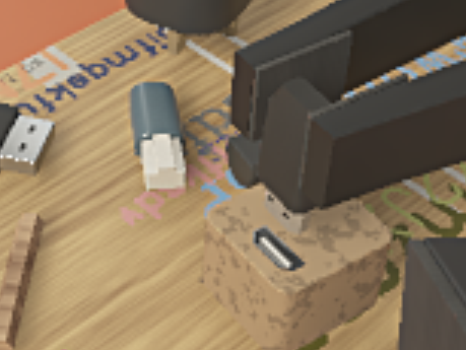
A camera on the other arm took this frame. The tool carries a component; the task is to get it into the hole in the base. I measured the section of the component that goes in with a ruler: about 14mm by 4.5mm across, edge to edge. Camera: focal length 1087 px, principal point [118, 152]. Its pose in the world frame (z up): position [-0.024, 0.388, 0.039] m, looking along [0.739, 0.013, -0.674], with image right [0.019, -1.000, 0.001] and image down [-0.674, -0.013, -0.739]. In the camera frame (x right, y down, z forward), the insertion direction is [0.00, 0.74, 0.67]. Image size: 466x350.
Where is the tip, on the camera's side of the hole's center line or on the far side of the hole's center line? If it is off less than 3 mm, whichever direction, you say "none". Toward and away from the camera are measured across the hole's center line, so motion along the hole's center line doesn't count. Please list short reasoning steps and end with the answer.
Tip at [282, 215], hole at [275, 249]
Gap along the axis ≈ 11.7 mm
Pushed straight in, it lands at [278, 248]
Its miss has a component of 1.9 px away from the camera
Scale that way ≈ 2.88 px/mm
Offset = 1.9 / 2.88 = 0.7 mm
Final answer: none
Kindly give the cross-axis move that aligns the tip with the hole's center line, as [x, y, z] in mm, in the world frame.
[-0.5, 0.8, 0.0]
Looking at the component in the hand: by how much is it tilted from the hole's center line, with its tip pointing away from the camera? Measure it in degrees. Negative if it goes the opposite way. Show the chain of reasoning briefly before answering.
Tip at [282, 215]
30 mm back along its center line: [300, 125]
If it were straight, that would be at [296, 123]
The difference has a component of 0.7 px towards the camera
At about 2.84 px/mm, that's 0.7 / 2.84 = 0.2 mm
Its back end leans asin(0.2 / 30) = 0° that way
Final answer: 0
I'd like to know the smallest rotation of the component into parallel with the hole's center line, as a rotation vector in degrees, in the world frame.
[-2, 1, 0]
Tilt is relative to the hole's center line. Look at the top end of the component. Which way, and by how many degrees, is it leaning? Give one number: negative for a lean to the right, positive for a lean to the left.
-2°
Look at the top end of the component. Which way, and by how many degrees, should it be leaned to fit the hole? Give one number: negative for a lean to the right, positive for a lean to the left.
+2°
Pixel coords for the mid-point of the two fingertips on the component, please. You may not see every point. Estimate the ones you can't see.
[277, 129]
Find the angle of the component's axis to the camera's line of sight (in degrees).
45°
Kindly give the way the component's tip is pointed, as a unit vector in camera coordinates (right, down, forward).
[-0.03, 0.73, 0.68]
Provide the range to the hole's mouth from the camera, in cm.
27.9 cm
